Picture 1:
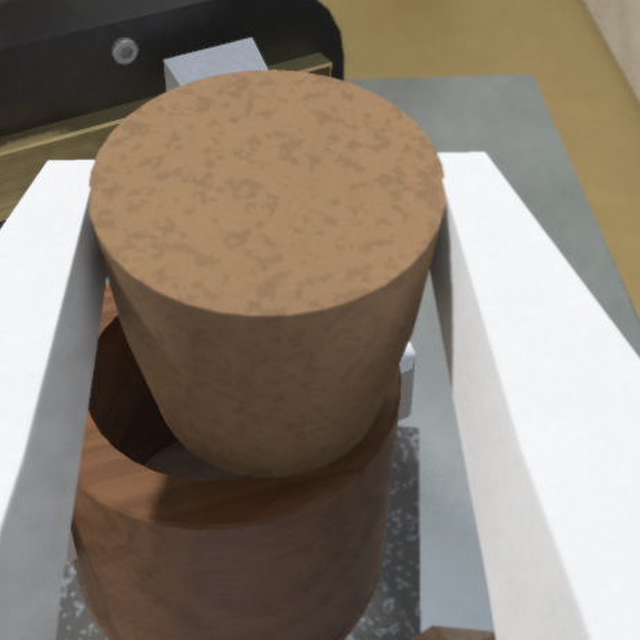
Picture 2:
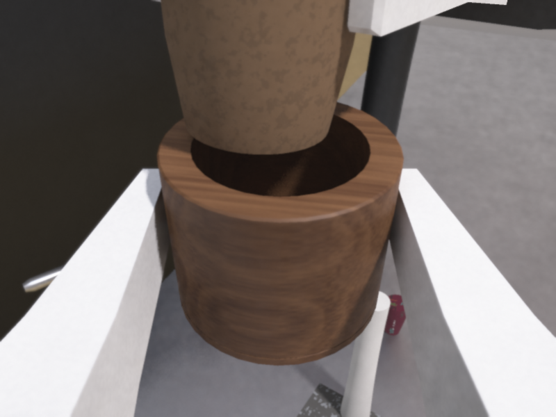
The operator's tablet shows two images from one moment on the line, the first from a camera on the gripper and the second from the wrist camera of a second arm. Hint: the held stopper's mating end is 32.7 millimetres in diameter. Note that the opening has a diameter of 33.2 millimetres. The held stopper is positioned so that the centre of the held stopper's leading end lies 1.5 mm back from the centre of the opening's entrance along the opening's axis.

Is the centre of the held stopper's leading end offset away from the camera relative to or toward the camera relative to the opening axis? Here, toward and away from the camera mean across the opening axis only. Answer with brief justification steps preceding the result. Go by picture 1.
Picture 1: leading end at (269, 376), opening at (218, 368)
Picture 2: leading end at (257, 123), opening at (280, 144)
Let g be the gap along the axis, d the offset away from picture 1's camera, and s the offset to the right in picture 1
s ≈ 6.2 mm
In picture 1 it looks -1.4 mm out along the axis: 0.67 g + 0.74 d - 0.03 s = -1.4
In picture 2 it looks 4.0 mm out along the axis: 0.87 g - 0.46 d + 0.2 s = 4.0
Solving: g = 1.6 mm, d = -3.1 mm
=> Toward
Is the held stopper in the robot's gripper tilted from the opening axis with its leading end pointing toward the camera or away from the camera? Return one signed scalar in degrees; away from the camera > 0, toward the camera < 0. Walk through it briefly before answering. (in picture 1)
Leading end at (269, 376)
30 mm back along its center line: (266, 197)
If it were straight, that would be at (265, 177)
The difference has a component of 18.6 px toward the camera
At about 6.09 px/mm, that's 18.6 / 6.09 = 3.1 mm
Its back end leans asin(3.1 / 30) = 6° that way, so its leading end points away from the camera
=> 6
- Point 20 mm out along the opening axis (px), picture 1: (210, 246)
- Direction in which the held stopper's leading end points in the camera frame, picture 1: [0.02, 0.71, 0.70]
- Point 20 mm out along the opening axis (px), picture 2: (281, 36)
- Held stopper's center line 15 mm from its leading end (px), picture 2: (260, 43)
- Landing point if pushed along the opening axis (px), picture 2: (257, 130)
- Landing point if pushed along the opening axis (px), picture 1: (269, 384)
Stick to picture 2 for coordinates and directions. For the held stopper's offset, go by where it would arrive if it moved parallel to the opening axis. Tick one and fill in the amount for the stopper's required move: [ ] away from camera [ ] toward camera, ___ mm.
Toward camera, 5.4 mm
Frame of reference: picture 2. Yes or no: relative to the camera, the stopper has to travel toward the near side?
Yes
